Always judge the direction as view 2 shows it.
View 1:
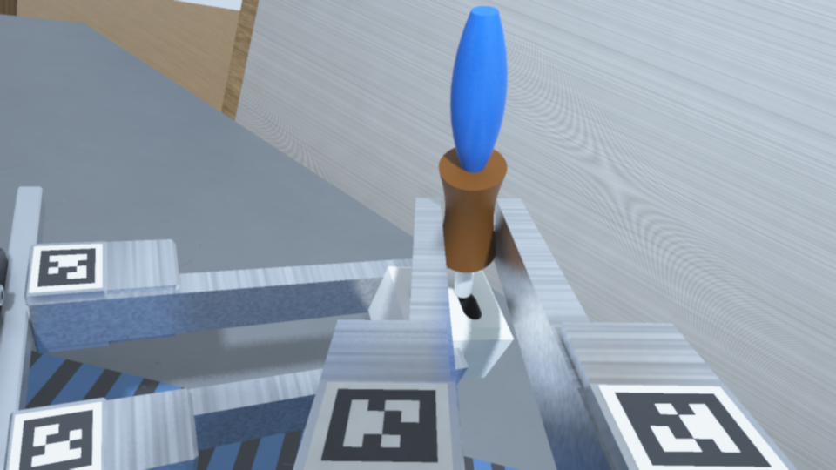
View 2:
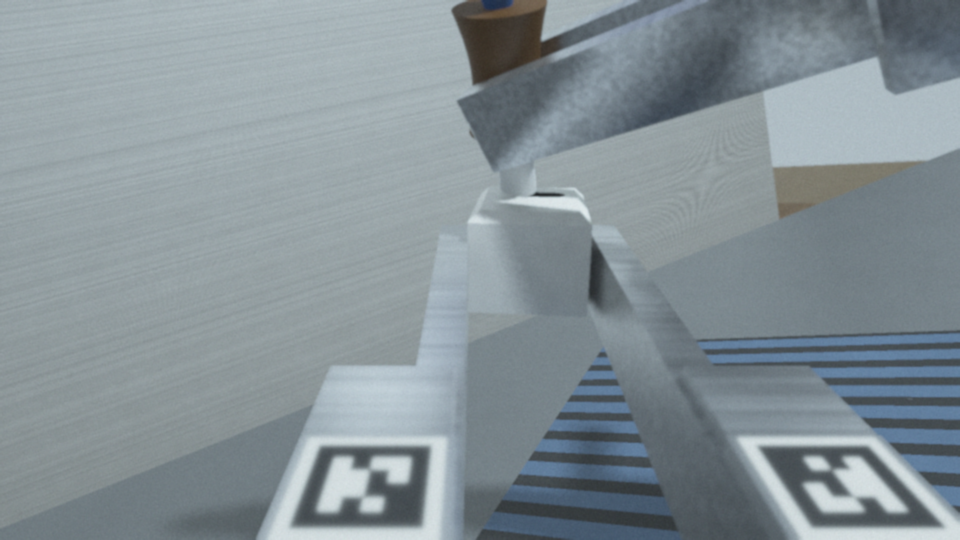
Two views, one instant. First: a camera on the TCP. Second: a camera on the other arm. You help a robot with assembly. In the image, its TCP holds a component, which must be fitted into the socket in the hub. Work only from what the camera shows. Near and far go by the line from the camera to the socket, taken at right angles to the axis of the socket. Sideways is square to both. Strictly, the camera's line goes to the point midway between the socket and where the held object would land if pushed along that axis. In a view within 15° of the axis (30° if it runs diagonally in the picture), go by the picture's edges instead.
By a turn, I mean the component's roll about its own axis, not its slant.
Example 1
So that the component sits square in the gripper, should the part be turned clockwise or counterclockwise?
Counterclockwise
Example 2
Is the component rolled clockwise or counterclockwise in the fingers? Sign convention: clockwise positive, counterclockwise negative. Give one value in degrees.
10
